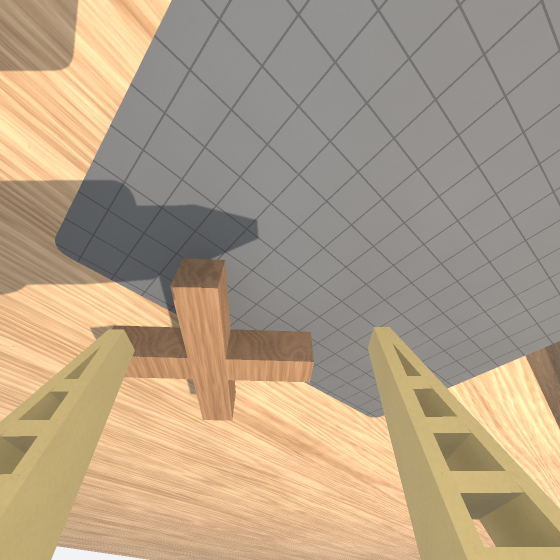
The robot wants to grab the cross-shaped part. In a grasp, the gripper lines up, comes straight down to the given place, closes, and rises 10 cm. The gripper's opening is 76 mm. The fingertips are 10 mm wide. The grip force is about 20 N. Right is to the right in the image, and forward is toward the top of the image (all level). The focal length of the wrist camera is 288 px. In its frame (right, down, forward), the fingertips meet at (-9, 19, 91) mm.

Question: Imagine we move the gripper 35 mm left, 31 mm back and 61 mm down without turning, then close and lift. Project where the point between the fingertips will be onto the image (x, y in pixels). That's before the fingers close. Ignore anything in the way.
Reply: (198, 288)

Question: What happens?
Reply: It's held firmly, and lifts cleanly.

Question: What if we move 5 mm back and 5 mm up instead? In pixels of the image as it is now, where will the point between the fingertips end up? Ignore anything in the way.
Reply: (249, 361)

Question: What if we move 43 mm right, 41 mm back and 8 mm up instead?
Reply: (367, 423)

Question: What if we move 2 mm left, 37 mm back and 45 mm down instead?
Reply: (258, 317)

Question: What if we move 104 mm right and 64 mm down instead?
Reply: (473, 235)

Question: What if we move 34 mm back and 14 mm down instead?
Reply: (257, 365)

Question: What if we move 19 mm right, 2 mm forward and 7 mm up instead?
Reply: (313, 352)

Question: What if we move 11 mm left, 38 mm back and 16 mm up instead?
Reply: (223, 442)

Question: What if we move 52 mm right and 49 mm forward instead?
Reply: (482, 187)
